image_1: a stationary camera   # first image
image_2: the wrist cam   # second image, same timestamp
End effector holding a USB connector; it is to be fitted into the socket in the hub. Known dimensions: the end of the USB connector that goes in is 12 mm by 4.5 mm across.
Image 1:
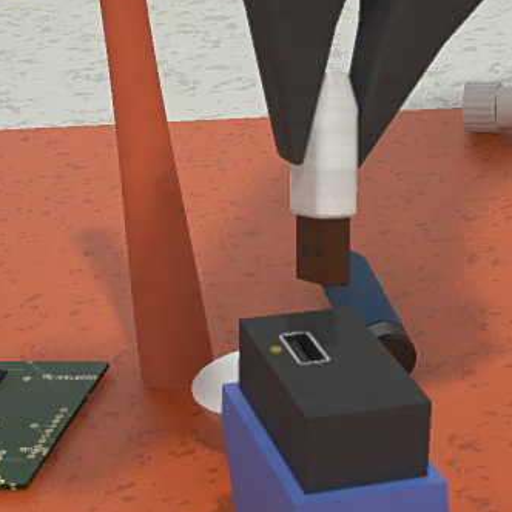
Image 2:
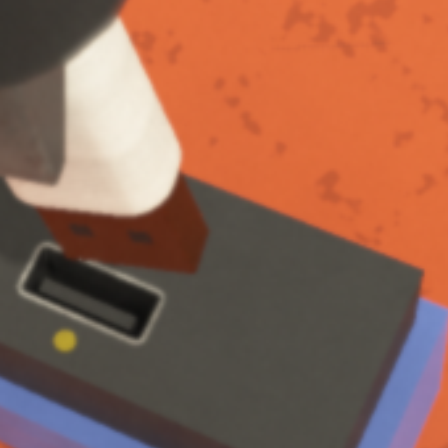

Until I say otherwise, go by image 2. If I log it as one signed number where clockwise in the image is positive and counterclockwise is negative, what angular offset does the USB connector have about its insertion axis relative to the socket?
-11°

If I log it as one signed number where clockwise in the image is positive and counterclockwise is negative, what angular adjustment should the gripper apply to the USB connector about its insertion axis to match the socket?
11°

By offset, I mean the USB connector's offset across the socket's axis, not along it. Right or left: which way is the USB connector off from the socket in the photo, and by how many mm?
Right, 5.1 mm

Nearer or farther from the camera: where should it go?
farther

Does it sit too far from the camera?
No.

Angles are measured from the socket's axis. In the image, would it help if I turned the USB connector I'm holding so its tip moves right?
No

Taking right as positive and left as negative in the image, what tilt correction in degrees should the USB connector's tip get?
-9°

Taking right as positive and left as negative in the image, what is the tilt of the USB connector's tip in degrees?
9°

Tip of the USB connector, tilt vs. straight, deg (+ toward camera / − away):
12°
